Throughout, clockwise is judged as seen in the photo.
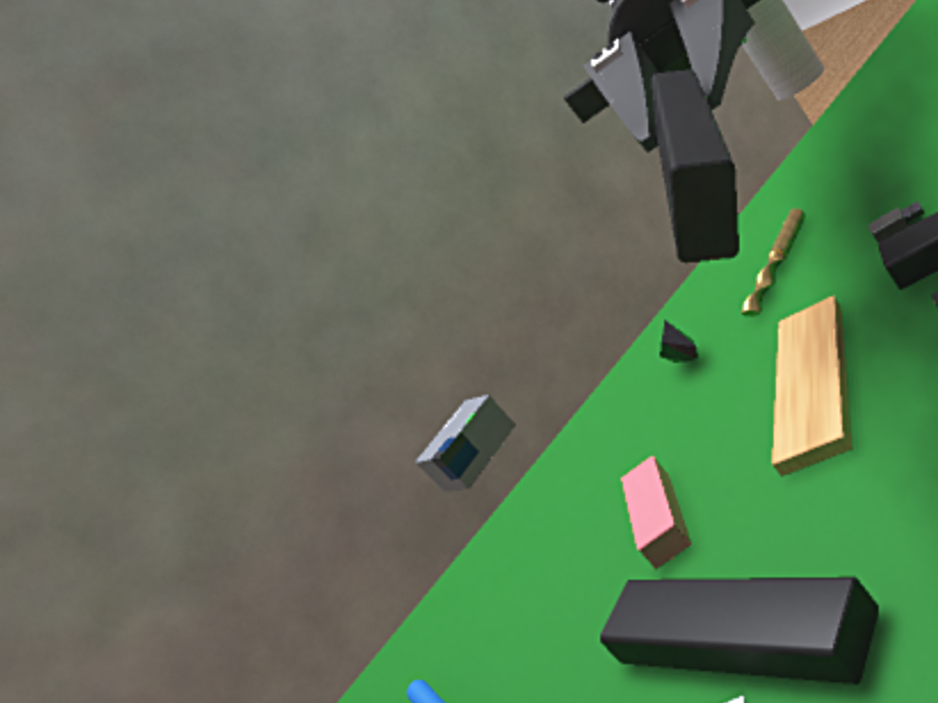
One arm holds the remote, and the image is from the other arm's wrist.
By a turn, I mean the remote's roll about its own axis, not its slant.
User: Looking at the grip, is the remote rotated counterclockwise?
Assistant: No
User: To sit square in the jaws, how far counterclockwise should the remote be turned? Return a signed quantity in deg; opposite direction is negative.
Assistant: +30
